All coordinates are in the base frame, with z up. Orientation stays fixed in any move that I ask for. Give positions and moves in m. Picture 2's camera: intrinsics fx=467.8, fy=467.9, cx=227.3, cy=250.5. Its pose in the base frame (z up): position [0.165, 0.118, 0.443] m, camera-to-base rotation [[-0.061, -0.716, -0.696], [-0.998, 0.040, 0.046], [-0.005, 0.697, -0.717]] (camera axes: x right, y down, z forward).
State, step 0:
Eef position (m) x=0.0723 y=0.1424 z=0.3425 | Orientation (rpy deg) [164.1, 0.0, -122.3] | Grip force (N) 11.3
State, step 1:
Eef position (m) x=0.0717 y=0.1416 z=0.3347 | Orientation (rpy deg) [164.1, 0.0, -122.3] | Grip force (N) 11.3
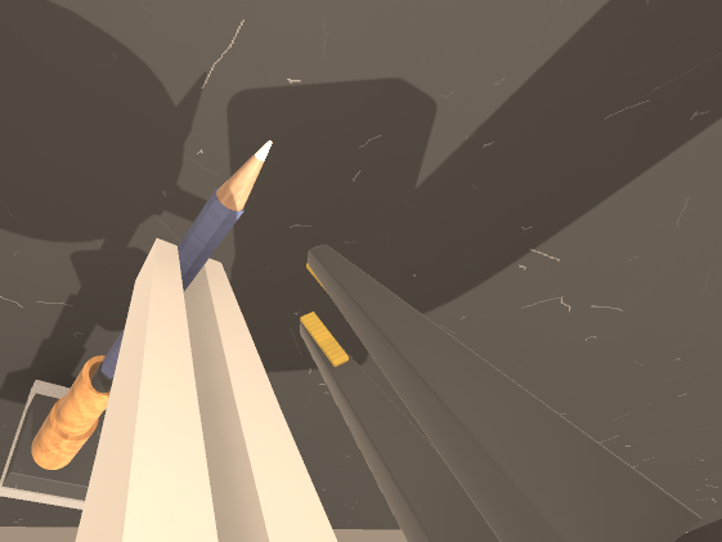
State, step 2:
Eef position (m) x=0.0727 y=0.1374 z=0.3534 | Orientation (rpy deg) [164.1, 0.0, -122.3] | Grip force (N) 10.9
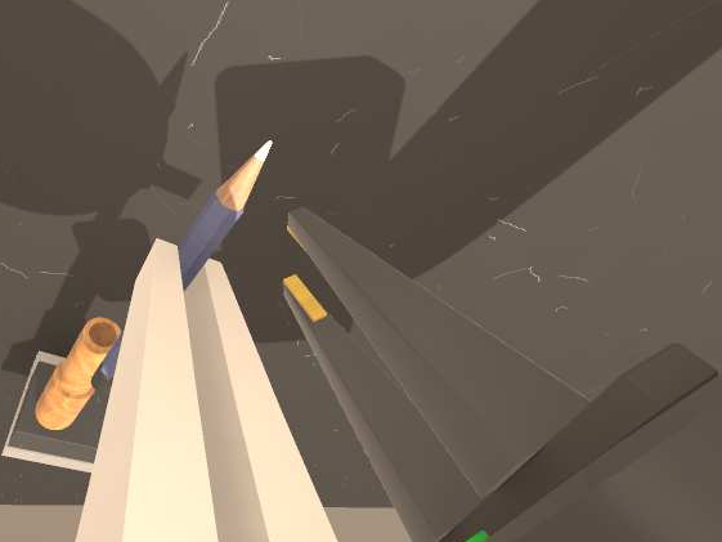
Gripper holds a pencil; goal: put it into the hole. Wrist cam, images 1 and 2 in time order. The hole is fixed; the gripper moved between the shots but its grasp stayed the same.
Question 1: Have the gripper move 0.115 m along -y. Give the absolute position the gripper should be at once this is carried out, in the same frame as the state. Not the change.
x=0.0727 y=0.0224 z=0.3534

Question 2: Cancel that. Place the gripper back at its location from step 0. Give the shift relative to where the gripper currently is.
x=-0.0004 y=0.0050 z=-0.0109
